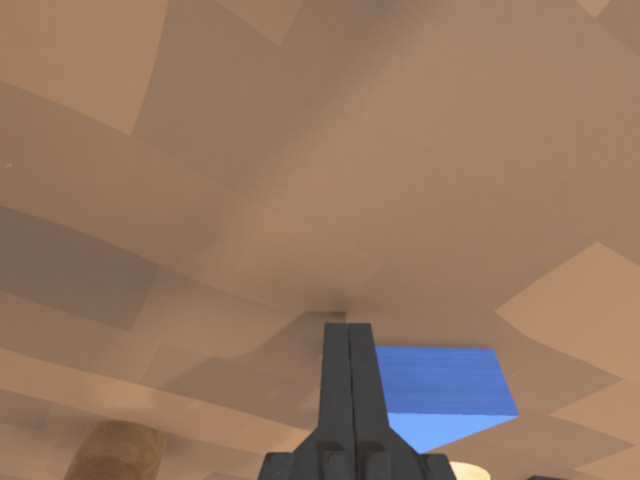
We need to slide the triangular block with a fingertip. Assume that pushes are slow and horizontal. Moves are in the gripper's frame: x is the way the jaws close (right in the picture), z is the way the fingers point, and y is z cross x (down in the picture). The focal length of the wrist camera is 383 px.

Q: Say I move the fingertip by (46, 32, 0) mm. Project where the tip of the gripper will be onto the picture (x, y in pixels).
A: (451, 383)

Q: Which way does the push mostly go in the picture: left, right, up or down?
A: right

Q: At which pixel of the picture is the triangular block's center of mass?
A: (411, 398)

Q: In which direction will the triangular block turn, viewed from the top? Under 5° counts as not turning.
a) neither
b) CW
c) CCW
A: b

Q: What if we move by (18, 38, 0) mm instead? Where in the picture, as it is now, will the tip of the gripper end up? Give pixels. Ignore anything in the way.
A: (384, 390)

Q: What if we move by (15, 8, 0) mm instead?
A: (384, 349)

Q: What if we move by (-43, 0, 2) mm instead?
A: (230, 332)
